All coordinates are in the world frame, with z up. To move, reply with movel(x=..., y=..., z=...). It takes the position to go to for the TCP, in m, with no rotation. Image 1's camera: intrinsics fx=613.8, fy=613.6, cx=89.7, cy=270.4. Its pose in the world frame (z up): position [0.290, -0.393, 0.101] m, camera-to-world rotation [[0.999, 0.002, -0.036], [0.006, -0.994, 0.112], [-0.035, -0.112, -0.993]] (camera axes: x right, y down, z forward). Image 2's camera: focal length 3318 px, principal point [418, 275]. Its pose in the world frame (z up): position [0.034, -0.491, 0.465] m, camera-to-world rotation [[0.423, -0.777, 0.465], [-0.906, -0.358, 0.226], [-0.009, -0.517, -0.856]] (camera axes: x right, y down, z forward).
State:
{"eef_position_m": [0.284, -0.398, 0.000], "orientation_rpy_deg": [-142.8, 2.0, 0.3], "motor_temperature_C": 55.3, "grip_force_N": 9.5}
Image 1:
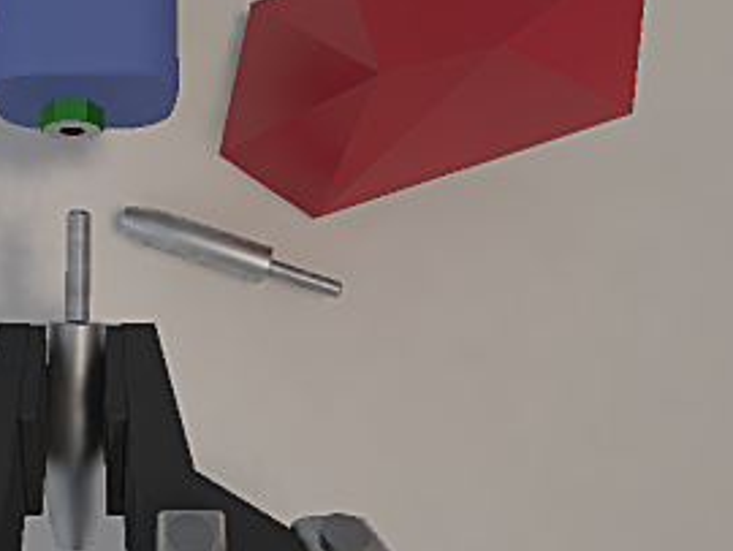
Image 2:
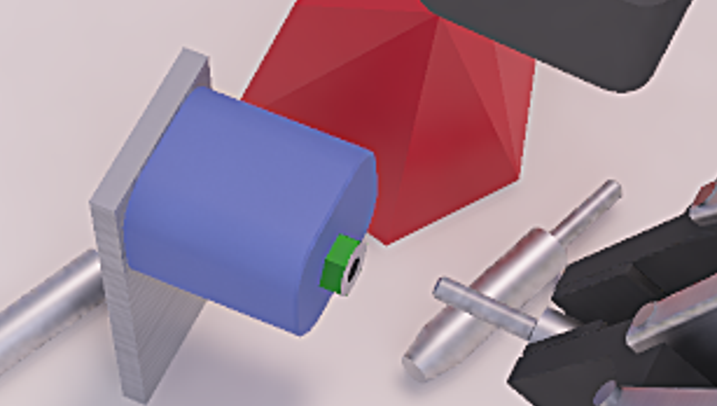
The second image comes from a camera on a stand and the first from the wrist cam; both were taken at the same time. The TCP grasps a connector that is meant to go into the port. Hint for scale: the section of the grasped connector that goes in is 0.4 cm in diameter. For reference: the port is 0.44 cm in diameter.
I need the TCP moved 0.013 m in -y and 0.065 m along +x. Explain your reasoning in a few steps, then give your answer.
Now at [0.284, -0.398, 0.000]
Move by [0.065, -0.013, 0.000]
x: 0.284 + 0.065 = 0.349
y: -0.398 - 0.013 = -0.411
z: 0.000 + 0.000 = 0.000
So: movel(x=0.349, y=-0.411, z=0.000)
